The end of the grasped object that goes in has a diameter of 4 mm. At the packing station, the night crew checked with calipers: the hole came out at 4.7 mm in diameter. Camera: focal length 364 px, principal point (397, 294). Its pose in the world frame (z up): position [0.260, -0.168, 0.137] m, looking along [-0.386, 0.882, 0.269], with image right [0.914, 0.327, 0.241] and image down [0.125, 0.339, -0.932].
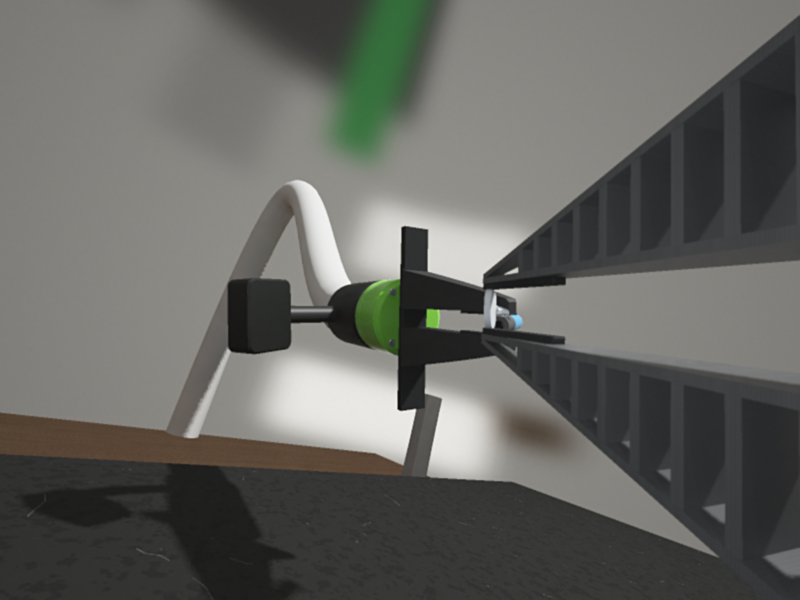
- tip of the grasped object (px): (504, 313)
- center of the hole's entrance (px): (498, 325)
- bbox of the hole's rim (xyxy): [493, 320, 503, 330]
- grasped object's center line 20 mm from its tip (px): (497, 310)
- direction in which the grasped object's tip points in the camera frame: [0.42, 0.09, 0.90]
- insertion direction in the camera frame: [0.43, 0.04, 0.90]
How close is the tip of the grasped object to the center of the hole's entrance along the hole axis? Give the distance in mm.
Can't tell exactly from nearly end-on: roughly 0 to 10 mm. A side view would help.
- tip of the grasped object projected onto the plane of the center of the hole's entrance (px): (505, 313)
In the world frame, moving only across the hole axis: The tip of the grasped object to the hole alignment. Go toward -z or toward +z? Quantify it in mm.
5.9 mm -z
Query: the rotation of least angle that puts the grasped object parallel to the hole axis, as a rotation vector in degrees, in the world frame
[3, 0, 0]
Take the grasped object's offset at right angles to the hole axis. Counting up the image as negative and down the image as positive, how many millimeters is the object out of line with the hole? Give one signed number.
-5.9 mm
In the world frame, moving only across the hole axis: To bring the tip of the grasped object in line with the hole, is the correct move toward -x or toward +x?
-x
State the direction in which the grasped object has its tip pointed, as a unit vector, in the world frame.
[0.05, 0.96, 0.26]
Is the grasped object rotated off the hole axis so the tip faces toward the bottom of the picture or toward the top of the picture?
down
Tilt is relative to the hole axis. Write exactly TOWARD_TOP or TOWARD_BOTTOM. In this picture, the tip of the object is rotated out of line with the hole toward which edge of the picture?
TOWARD_BOTTOM
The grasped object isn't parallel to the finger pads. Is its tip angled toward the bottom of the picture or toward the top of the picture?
down
